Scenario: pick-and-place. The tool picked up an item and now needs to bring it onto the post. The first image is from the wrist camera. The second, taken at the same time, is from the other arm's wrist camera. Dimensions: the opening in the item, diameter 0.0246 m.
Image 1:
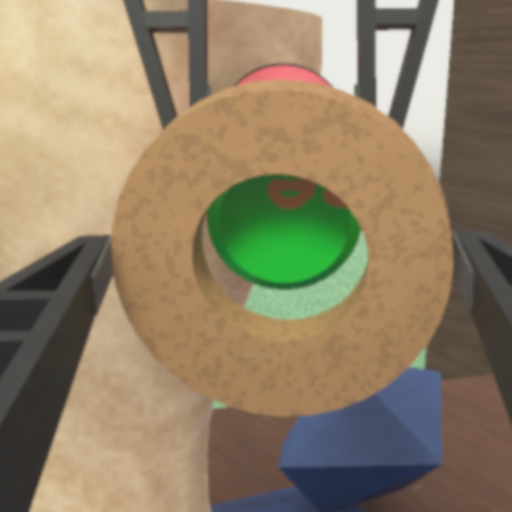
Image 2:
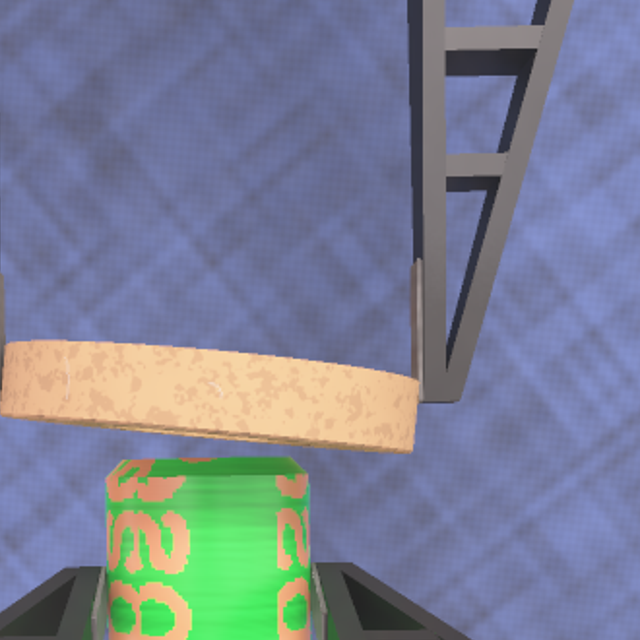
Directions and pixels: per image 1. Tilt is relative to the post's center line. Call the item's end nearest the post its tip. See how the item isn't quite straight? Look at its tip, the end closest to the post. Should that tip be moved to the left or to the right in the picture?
Left
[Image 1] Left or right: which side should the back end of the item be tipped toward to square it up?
Right
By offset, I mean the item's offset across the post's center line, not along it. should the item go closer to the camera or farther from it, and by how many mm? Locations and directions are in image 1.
closer to the camera, 2.1 mm
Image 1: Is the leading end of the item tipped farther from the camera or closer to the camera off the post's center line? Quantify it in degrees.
farther, 1 degree
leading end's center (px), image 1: [285, 240]
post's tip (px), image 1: [284, 221]
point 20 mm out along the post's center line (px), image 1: [285, 269]
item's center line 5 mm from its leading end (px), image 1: [281, 251]
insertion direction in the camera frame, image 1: [-0.01, -0.26, 0.96]
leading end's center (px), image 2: [205, 435]
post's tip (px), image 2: [206, 458]
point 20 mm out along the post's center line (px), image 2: [203, 284]
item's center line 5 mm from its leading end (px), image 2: [209, 392]
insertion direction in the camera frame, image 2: [0.02, 1.00, 0.03]
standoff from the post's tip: 2.7 mm
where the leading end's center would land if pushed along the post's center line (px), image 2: [206, 459]
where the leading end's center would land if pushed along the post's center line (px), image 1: [285, 234]
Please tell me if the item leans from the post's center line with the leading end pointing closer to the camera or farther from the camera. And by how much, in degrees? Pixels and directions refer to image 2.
farther, 1 degree
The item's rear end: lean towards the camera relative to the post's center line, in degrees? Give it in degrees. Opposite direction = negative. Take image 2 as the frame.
+1
